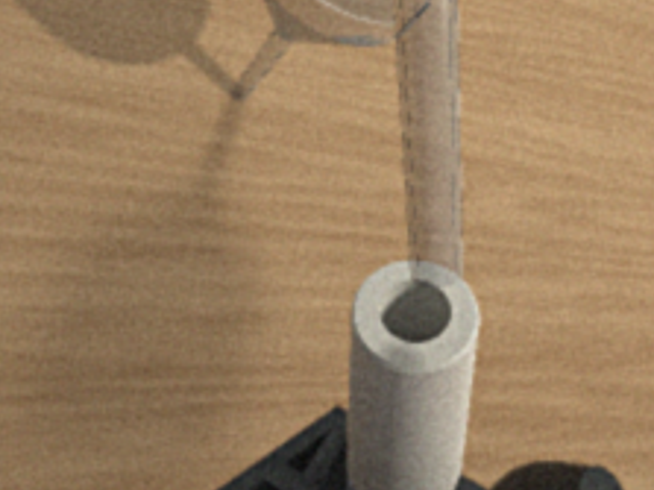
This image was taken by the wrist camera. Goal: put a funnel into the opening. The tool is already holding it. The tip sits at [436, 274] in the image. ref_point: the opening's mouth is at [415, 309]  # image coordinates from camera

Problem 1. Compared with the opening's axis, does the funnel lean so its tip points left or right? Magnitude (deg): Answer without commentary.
7 degrees right
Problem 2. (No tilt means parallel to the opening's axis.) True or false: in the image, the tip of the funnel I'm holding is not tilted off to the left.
True
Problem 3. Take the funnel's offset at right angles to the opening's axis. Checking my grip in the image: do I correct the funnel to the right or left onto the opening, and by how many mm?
Left, 2.1 mm
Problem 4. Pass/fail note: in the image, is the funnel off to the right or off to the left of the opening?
Off to the right
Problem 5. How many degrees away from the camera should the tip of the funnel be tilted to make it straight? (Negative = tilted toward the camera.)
20°
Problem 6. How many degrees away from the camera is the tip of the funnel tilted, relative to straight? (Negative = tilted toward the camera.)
-20°
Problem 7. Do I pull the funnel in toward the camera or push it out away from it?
Push it out away from the camera, 2.0 mm.
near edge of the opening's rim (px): [412, 342]
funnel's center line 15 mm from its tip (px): [431, 138]
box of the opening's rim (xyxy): [379, 279, 451, 343]
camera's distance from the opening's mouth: 9.1 cm
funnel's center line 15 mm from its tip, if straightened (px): [446, 163]
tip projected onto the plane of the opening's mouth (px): [432, 326]
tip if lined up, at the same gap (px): [419, 257]
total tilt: 21 degrees
